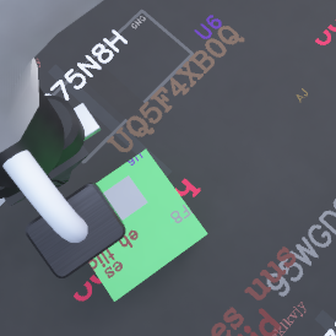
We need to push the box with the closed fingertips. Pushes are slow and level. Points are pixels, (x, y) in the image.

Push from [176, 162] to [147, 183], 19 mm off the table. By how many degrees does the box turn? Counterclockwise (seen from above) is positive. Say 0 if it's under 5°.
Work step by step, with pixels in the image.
In the image, it goes mostly left.
The center of mass is at [132, 224].
The push's line passes above the center of mass.
Pushing left, above the center of mass, turns it counterclockwise.
Answer: 8
